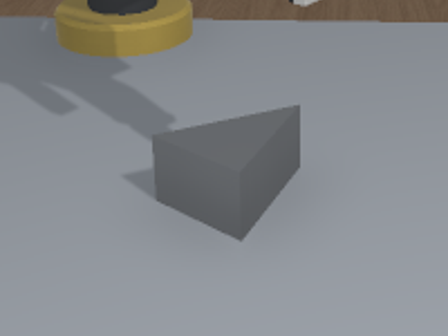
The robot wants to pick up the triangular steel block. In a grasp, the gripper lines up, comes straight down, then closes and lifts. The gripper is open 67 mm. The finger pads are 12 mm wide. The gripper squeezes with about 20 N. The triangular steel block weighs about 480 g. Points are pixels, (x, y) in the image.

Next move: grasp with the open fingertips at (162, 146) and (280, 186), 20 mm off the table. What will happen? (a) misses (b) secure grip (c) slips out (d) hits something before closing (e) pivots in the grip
b
